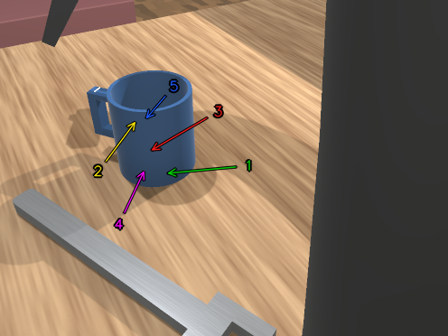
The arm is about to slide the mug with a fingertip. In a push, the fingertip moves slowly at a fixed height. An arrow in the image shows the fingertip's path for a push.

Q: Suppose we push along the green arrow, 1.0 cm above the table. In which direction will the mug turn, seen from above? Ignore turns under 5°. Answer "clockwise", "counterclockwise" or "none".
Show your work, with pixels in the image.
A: The push goes from (235, 166) to (168, 173).
In the image, it goes mostly left.
The center of mass is at (148, 131). Projected to the push's height, it's at (151, 151).
The push's line passes below the center of mass.
Pushing left, below the center of mass, turns it clockwise.
Answer: clockwise
